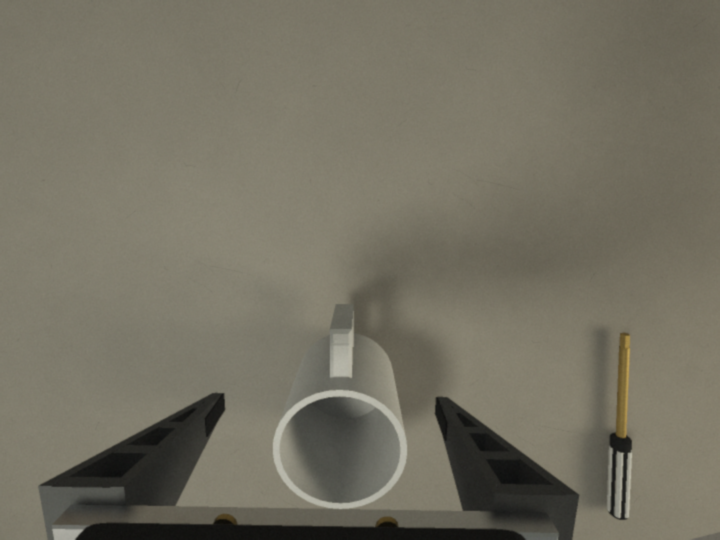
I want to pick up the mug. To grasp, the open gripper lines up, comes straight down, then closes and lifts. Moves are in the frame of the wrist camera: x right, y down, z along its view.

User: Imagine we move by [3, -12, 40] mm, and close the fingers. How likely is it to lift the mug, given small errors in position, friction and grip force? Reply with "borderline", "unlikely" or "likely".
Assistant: unlikely
